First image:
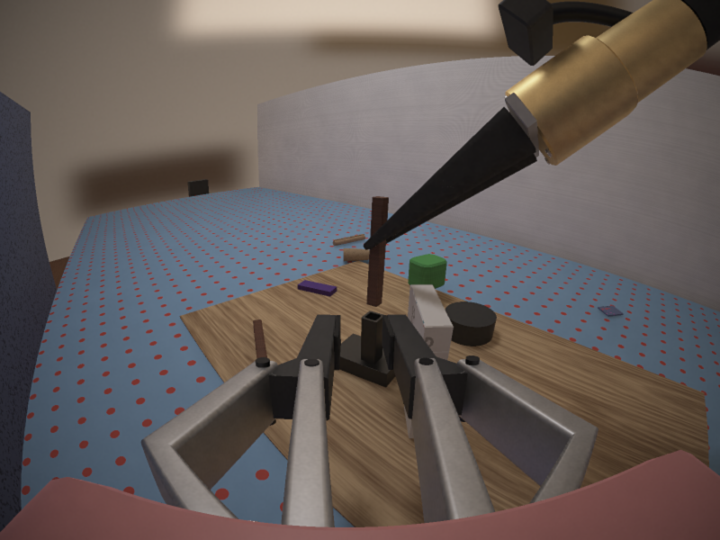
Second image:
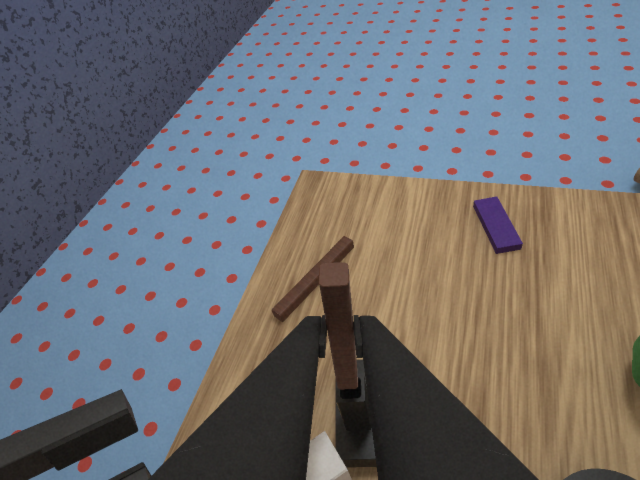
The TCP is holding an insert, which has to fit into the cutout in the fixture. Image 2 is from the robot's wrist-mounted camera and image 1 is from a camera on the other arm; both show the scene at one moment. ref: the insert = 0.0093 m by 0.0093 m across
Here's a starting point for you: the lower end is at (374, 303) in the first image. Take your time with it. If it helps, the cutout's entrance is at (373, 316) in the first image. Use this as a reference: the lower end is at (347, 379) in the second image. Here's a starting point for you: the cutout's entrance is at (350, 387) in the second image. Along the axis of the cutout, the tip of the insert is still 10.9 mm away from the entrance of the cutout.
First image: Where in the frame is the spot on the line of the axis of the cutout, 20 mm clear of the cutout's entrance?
(373, 292)
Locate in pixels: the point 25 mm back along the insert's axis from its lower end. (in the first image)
(376, 271)
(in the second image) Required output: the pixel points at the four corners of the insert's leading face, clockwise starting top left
(336, 369), (357, 369), (358, 389), (337, 389)
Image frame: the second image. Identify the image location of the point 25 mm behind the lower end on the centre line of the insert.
(344, 353)
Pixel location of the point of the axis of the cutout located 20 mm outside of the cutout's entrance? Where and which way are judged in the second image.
(344, 368)
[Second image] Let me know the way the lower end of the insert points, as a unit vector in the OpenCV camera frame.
[0.10, 0.66, 0.75]
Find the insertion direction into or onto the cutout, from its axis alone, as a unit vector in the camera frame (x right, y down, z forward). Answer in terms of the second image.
[0.16, 0.65, 0.74]
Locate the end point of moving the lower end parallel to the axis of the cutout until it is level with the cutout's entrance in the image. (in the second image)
(350, 389)
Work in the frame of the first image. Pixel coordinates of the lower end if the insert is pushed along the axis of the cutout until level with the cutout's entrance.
(373, 316)
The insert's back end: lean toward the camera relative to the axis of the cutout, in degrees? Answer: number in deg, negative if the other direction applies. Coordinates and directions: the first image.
-3.2
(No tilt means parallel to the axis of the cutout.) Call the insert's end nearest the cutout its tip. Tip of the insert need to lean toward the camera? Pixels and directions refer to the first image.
No
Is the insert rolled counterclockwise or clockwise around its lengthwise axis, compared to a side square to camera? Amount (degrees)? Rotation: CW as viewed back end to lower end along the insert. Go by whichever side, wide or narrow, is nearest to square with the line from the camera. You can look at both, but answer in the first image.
Hard to tell from this view: somewhere between 54.0° clockwise and 17.0° clockwise. I'd look again from closer, or from another side.
